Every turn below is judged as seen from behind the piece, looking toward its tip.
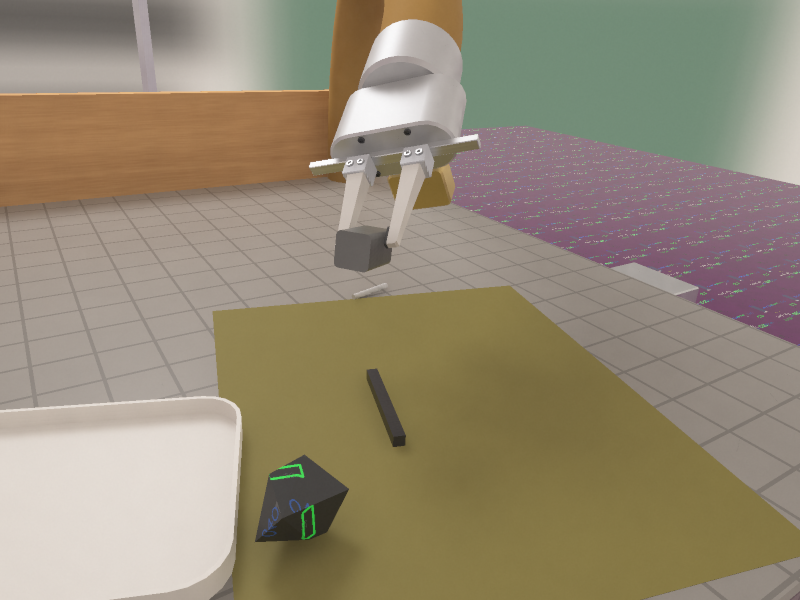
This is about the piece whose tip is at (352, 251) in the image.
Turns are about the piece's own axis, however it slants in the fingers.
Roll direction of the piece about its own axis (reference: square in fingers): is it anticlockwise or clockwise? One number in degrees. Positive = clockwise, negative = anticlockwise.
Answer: -14.8
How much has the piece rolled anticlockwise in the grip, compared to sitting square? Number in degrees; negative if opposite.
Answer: 14.8
